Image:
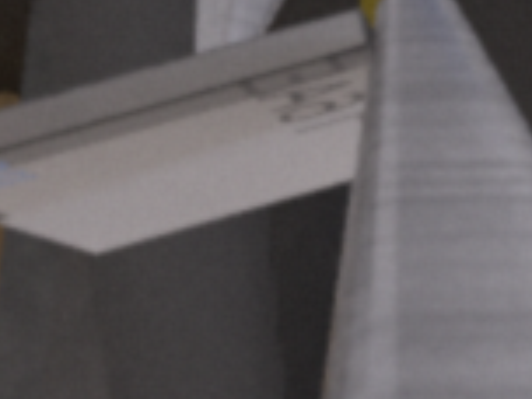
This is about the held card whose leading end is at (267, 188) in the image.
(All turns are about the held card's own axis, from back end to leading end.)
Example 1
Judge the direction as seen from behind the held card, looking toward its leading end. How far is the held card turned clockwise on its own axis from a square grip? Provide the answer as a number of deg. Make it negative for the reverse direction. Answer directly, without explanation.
-15.5
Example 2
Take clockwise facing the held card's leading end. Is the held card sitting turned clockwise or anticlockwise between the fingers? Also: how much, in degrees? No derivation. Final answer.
Clockwise, 15.5°
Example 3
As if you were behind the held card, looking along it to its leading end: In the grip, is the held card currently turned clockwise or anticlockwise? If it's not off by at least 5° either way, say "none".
Anticlockwise
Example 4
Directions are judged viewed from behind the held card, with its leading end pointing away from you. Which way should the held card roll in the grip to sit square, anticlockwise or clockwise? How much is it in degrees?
Clockwise, 15.5°
